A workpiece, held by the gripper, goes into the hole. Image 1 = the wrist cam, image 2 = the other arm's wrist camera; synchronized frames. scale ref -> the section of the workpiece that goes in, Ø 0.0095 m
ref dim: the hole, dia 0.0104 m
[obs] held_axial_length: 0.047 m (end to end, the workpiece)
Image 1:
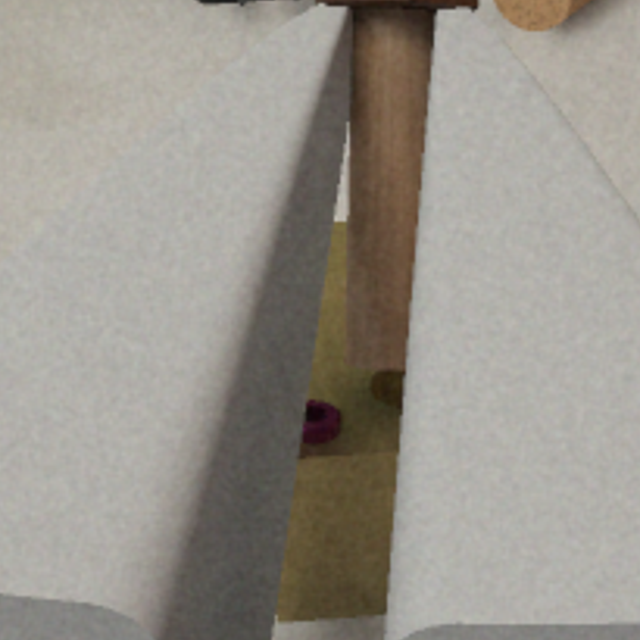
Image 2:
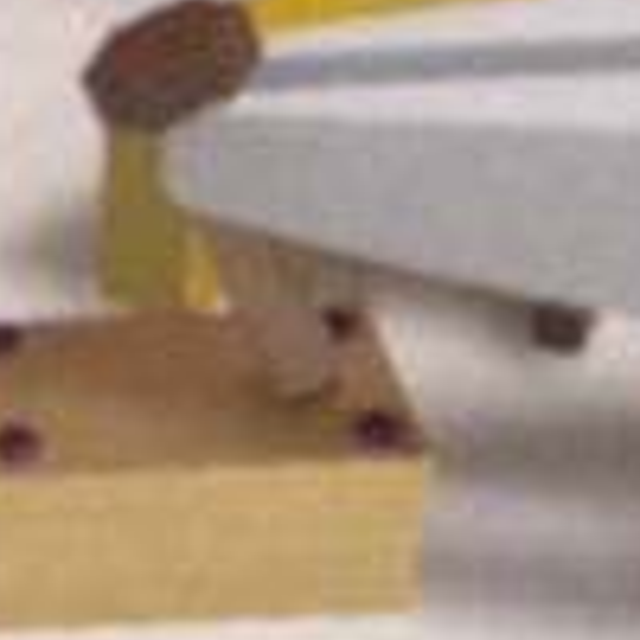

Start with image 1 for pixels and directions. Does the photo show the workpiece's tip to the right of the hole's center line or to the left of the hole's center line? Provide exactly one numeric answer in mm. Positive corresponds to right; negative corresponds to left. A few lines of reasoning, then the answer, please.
Tip at (386, 364), hole at (415, 385)
Gap along the axis ≈ 3.0 mm
Pushed straight in, it lands at (386, 386)
Its miss has a component of 28.4 px left
Scale that way ≈ 8.89 px/mm
Offset = 28.4 / 8.89 = 3.2 mm
=> -3.2
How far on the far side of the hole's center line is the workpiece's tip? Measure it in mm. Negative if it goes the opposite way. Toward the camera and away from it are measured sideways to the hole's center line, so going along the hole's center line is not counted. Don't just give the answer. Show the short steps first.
Image 1: tip at (386, 364), hole at (415, 385)
Image 2: tip at (302, 373), hole at (295, 379)
Let g be the gap along the axis, d the offset away from image 1's camera, and s the offset to the right in image 1
s ≈ -3.2 mm
In image 1 it looks 2.3 mm out along the axis: 0.83 g + 0.55 d + 0.01 s = 2.3
In image 2 it looks 0.7 mm across the axis (right is positive): -0.99 d - 0.12 s = 0.7
Solving: g = 3.0 mm, d = -0.3 mm
=> -0.3
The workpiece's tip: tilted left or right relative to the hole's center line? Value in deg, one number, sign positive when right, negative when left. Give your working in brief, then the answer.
Tip at (386, 364)
30 mm back along its center line: (392, 99)
If it were straight, that would be at (385, 122)
The difference has a component of 6.4 px right
At about 9.24 px/mm, that's 6.4 / 9.24 = 0.7 mm
Its tail end leans asin(0.7 / 30) = 1° that way, so its tip points left
=> -1
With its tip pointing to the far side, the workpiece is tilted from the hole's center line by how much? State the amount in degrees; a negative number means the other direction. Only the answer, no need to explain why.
-25
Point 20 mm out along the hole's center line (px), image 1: (415, 231)
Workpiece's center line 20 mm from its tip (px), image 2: (244, 237)
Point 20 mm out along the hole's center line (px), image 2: (312, 237)
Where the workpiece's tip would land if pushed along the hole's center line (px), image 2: (300, 394)
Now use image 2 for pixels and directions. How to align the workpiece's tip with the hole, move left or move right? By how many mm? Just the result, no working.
Left, 0.7 mm
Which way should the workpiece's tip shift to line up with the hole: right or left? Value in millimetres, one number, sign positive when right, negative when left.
-0.7
